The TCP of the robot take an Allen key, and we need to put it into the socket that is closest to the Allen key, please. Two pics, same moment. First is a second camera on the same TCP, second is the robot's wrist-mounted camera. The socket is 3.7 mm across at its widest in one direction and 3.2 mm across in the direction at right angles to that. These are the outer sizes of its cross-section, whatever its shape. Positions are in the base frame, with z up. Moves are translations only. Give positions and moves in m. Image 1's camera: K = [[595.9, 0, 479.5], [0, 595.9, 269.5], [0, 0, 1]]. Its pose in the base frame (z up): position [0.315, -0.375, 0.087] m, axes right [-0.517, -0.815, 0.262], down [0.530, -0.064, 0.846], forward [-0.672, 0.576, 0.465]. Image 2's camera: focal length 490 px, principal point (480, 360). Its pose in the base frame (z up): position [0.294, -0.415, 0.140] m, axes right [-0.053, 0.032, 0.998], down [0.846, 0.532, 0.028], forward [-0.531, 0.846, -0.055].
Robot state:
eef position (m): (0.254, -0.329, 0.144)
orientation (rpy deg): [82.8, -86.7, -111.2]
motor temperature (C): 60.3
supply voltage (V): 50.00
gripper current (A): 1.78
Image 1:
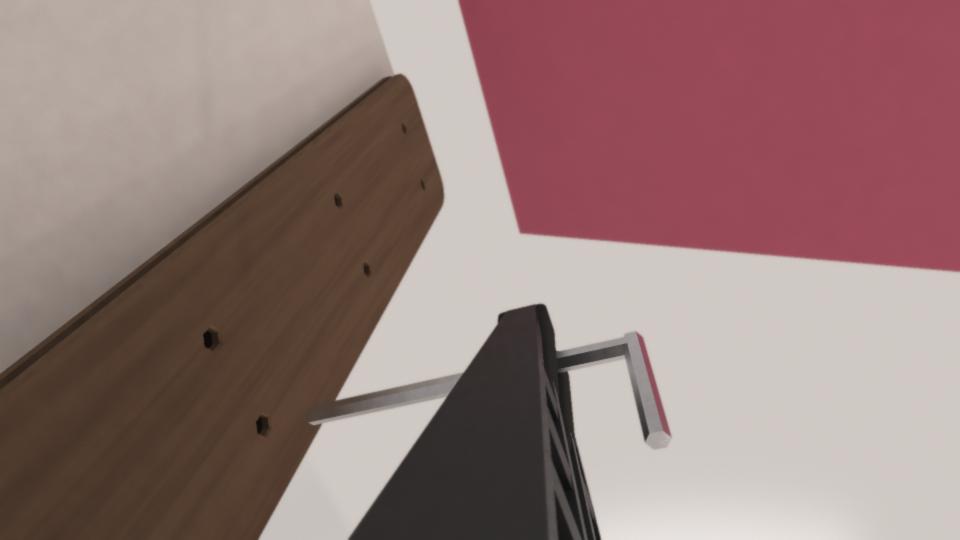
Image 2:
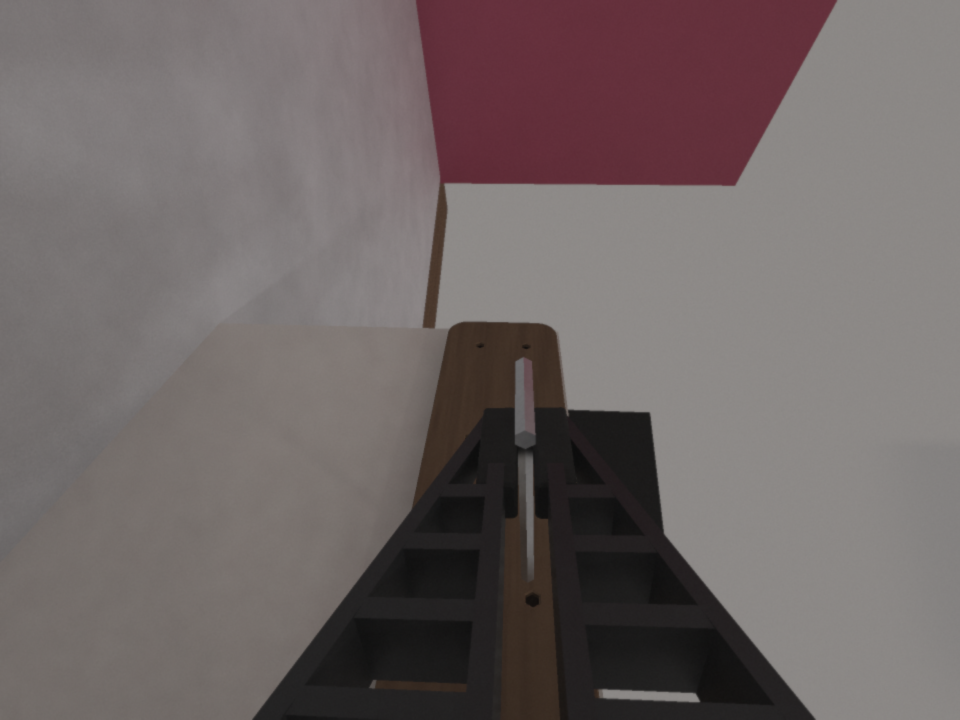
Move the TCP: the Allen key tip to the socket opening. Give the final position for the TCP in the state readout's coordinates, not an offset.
(0.257, -0.319, 0.146)
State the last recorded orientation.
[82.8, -86.7, -111.2]
